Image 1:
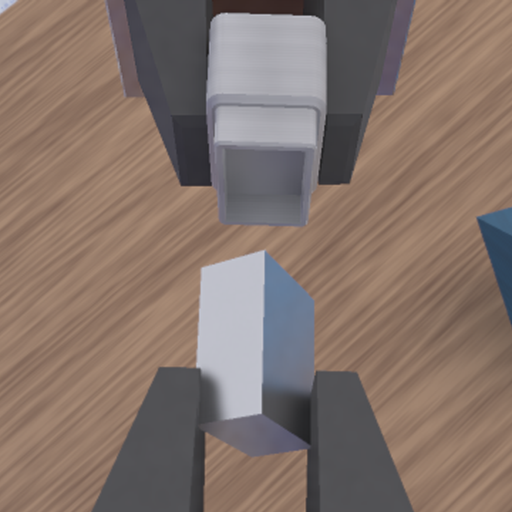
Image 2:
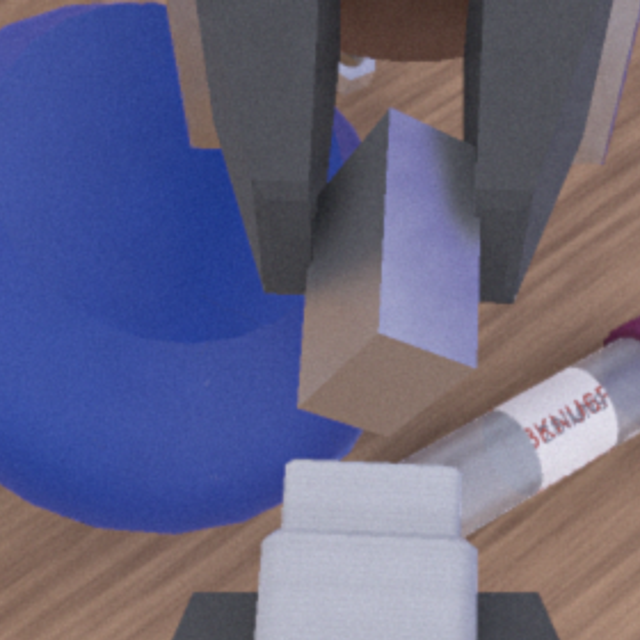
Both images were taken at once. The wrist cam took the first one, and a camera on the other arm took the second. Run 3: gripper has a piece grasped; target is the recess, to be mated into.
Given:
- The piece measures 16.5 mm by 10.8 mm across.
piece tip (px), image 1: [259, 284]
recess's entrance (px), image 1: [264, 188]
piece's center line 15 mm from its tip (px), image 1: [257, 373]
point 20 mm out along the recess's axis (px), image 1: [261, 301]
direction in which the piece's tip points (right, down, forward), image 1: [0.02, -0.94, 0.33]
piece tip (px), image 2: [383, 389]
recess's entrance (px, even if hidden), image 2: [373, 512]
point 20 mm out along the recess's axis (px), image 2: [383, 323]
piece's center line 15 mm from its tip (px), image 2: [390, 259]
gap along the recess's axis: 15 mm
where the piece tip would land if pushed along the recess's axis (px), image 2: [376, 528]
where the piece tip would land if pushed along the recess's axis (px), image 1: [261, 203]

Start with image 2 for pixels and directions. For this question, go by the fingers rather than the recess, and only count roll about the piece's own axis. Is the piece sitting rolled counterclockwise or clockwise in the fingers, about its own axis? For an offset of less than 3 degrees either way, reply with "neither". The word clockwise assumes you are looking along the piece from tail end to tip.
counterclockwise

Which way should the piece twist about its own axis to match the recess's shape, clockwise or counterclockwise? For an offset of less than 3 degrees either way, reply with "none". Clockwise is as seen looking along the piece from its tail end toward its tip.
clockwise

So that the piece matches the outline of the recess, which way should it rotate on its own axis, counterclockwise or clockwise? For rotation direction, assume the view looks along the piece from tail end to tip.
clockwise

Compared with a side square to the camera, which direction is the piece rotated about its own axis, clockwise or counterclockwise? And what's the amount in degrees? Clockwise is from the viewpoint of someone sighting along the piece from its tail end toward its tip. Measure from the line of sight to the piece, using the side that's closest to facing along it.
29 degrees counterclockwise

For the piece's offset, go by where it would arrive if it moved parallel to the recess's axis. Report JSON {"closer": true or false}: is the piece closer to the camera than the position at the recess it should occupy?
{"closer": false}

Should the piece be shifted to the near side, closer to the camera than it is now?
Yes
